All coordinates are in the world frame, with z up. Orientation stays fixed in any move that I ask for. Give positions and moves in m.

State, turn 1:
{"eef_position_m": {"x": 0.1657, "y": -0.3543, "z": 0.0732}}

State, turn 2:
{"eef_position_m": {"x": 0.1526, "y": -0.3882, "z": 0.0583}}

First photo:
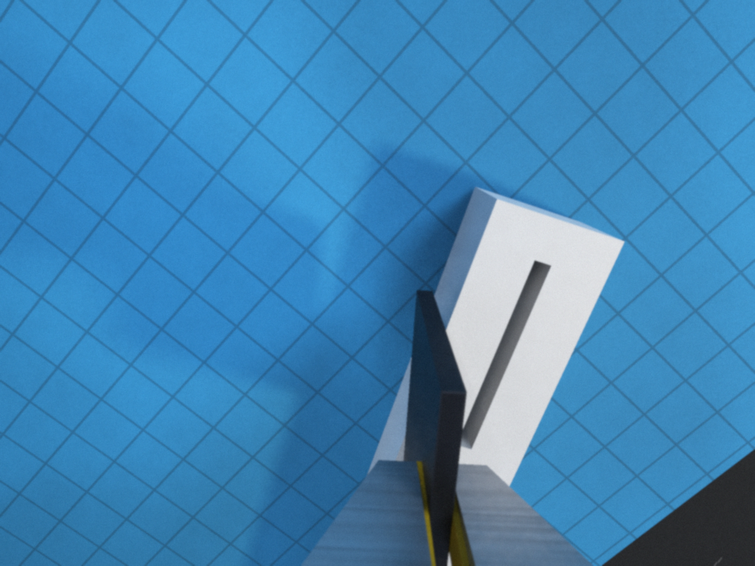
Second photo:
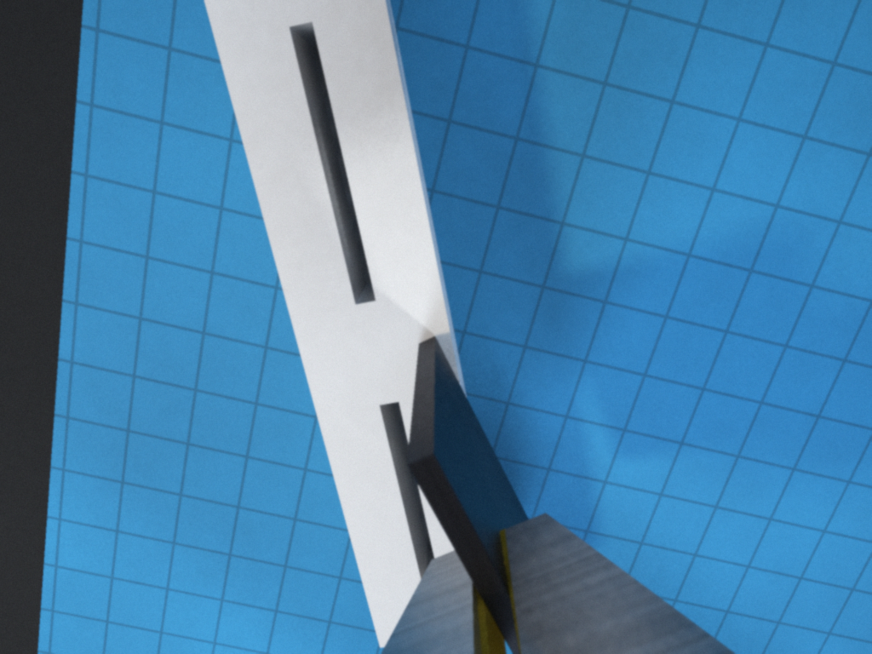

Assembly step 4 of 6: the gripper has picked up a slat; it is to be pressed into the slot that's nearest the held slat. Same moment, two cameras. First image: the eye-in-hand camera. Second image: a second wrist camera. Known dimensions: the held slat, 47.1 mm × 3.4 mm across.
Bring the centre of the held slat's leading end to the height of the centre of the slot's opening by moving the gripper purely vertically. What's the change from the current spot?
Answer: {"x": 0.0000, "y": 0.0000, "z": -0.0001}
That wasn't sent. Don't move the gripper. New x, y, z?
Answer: {"x": 0.1526, "y": -0.3882, "z": 0.0583}
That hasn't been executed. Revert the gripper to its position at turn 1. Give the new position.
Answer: {"x": 0.1657, "y": -0.3543, "z": 0.0732}
